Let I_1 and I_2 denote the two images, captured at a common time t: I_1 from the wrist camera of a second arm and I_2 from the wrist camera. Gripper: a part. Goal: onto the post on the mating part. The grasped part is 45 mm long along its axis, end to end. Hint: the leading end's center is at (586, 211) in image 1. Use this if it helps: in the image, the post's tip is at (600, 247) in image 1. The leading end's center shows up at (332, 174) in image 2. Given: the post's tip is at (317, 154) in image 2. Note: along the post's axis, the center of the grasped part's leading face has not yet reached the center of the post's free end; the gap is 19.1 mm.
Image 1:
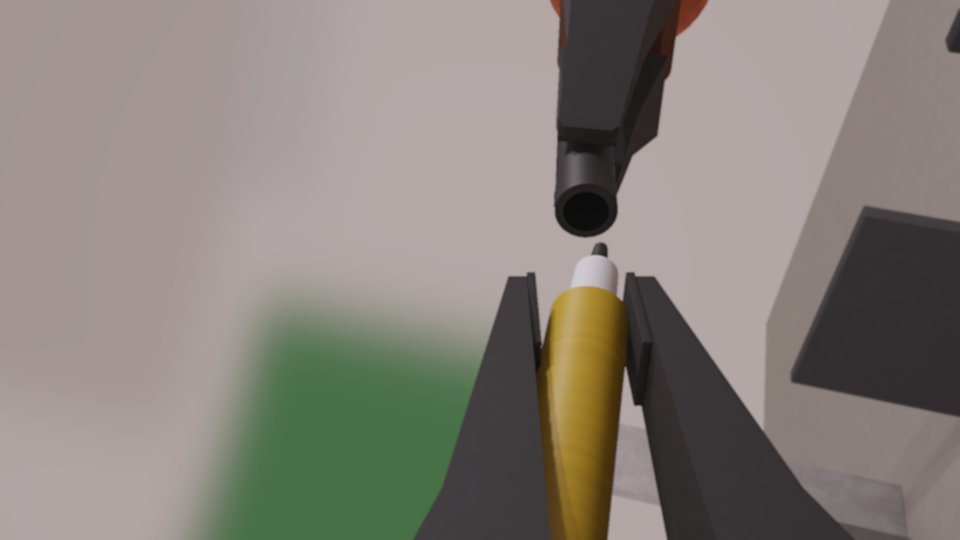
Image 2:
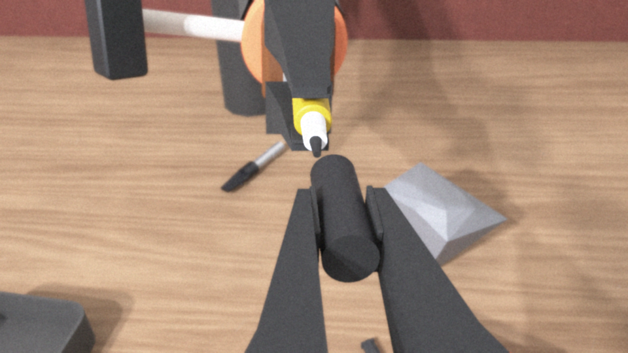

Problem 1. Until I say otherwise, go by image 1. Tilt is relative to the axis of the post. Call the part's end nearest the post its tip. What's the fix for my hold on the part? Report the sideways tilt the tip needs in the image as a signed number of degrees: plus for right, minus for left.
-6°
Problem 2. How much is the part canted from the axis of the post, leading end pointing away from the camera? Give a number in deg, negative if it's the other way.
-1
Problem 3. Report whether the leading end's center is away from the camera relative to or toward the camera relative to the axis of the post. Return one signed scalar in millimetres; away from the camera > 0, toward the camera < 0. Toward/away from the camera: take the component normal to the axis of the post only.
4
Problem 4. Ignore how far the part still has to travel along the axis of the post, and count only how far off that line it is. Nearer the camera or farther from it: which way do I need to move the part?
Nearer the camera.
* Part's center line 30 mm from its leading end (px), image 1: (584, 150)
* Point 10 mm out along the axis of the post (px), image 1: (605, 222)
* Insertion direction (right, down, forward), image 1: [-0.20, 0.57, -0.80]
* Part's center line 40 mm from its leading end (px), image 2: (348, 248)
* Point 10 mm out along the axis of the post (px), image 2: (319, 170)
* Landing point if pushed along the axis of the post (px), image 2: (327, 142)
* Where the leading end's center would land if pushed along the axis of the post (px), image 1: (576, 259)
